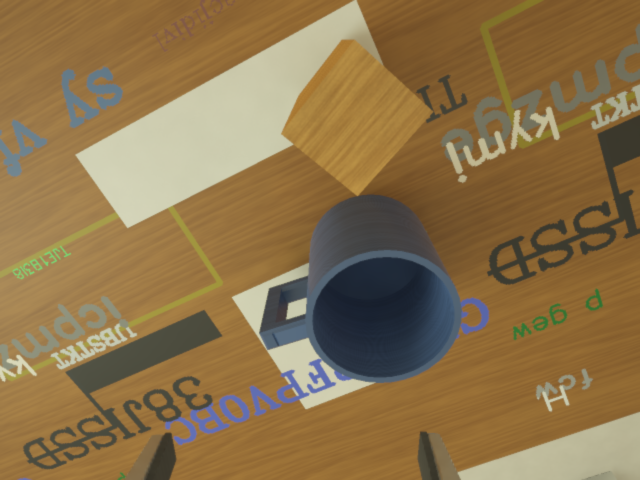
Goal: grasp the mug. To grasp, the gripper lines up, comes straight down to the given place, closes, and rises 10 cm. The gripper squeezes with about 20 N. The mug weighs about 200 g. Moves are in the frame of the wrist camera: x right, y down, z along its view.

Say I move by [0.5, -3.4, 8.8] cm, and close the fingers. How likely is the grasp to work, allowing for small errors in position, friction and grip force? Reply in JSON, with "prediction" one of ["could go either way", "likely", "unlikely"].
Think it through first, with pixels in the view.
Open fingertips: [239, 299] and [390, 298]
Their height above the table: 7.6 cm
Way in: clear.
The fingers overlap it by 0.6 cm from their tips.
Width at the pads: 0.5 cm
Once gripped, the pads press on it head-on.
Weight: about 200 g
Center of mass: [363, 278], 3.2 cm horizontally from the middle of where it's gripped
The pads can hold that.
Answer: {"prediction": "likely"}

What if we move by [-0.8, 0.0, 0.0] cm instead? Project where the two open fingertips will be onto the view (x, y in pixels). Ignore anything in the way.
[148, 445] and [392, 444]

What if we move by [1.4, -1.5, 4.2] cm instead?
[243, 362] and [431, 361]

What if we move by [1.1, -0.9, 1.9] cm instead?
[222, 395] and [437, 394]

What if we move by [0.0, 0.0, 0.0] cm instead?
[174, 444] and [418, 443]
